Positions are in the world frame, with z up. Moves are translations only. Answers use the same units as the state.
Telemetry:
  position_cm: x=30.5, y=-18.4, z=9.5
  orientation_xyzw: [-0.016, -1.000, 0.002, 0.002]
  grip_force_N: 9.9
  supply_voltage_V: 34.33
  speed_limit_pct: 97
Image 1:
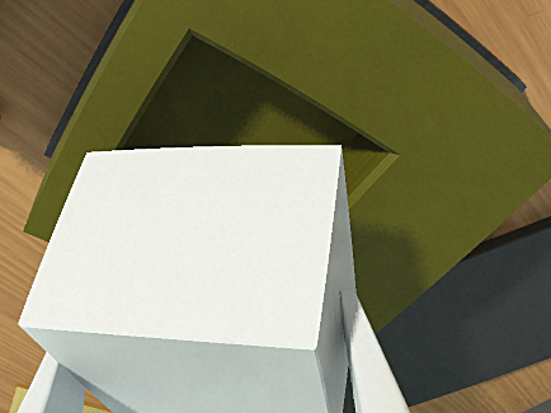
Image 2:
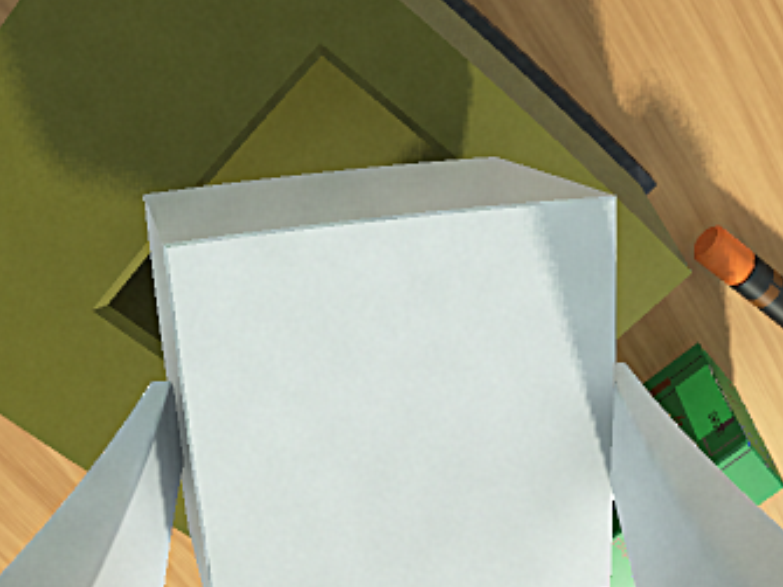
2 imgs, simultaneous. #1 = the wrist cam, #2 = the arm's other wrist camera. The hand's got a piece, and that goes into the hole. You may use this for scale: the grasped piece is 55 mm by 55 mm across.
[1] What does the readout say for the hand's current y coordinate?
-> -18.4 cm
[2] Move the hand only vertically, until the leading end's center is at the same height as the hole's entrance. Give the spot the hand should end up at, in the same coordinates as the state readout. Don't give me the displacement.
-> x=30.5, y=-18.4, z=7.7
